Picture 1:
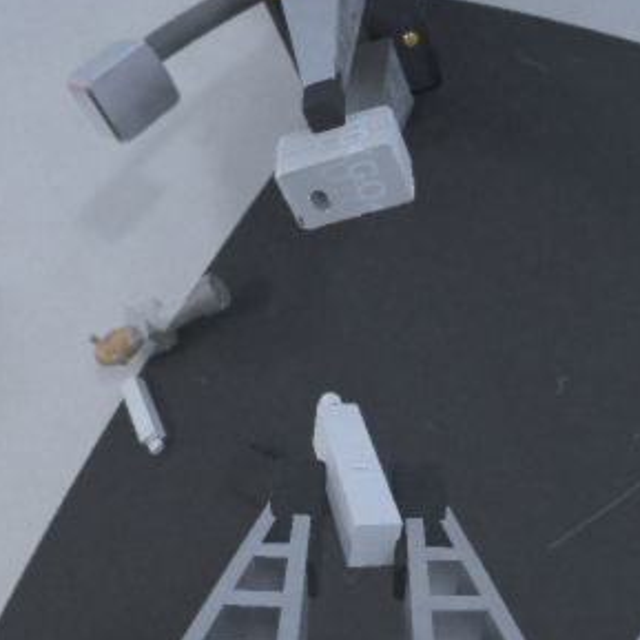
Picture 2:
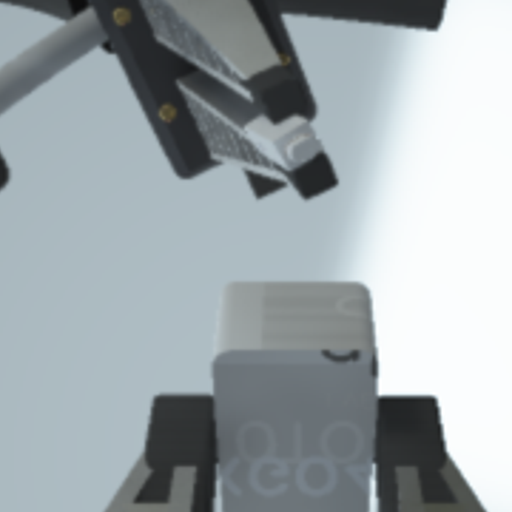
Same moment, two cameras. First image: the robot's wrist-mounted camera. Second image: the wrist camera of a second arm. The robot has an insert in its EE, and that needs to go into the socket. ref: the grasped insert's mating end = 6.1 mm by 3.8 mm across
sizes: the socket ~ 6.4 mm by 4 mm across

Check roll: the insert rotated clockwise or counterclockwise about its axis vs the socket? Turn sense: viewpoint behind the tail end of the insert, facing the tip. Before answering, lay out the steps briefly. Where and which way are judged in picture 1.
Across its tip, its midline runs from (318, 406) to (339, 406)
Matched to the socket, that would run from (319, 410) to (338, 402)
So it's rolled about 29° clockwise
=> clockwise
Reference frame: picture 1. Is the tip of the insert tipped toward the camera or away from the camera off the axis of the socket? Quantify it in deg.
19° away
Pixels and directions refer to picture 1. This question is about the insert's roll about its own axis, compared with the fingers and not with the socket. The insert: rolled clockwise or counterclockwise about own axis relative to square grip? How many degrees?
7° clockwise
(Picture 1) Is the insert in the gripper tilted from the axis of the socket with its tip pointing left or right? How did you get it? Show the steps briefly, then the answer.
Tip at (328, 406)
30 mm back along its center line: (364, 515)
If it were straight, that would be at (327, 555)
The difference has a component of 34.9 px right
At about 6.46 px/mm, that's 34.9 / 6.46 = 5.4 mm
Its tail end leans asin(5.4 / 30) = 10° that way, so its tip points left
=> left
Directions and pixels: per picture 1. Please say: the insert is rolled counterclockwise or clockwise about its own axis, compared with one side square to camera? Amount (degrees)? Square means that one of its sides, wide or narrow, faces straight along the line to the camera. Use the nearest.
21° clockwise
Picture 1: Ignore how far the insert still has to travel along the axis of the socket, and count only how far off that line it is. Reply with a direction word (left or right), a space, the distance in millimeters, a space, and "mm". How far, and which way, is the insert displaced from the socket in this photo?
right 2.7 mm
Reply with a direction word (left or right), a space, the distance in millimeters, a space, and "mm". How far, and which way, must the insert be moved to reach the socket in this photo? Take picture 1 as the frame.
left 2.7 mm
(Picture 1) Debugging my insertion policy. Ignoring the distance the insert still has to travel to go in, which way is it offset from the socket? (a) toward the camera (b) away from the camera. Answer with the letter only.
a
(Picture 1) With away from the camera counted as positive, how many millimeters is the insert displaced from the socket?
-1.0 mm
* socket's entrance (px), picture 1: (320, 201)
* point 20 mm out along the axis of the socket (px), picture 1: (318, 255)
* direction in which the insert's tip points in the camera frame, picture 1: [-0.21, -0.61, 0.76]
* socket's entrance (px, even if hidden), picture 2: (309, 325)
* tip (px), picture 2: (305, 149)
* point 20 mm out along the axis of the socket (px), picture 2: (307, 249)
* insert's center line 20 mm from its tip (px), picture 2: (282, 137)
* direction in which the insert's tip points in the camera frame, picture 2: [0.23, 0.42, -0.88]
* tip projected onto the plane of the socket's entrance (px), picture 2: (309, 343)
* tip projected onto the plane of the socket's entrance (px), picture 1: (331, 198)
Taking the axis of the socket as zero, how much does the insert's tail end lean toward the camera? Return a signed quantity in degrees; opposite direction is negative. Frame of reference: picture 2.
-17
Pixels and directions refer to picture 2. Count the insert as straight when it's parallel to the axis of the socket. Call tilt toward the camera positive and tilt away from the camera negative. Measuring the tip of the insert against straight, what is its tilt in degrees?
+17°
